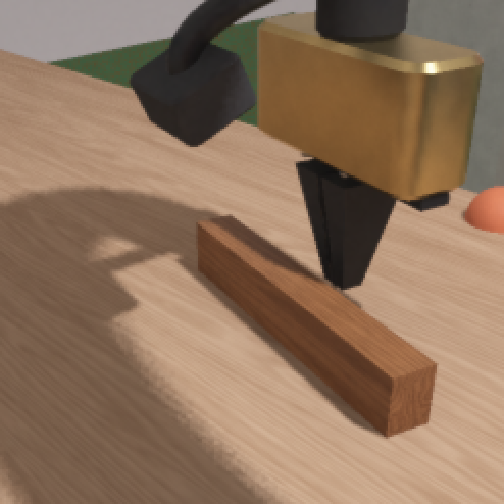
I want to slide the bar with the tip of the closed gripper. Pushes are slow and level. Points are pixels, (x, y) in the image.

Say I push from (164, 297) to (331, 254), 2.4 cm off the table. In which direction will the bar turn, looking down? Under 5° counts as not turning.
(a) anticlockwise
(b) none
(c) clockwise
c

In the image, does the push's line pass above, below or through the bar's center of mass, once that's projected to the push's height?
Above it

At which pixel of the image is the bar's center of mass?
(295, 308)
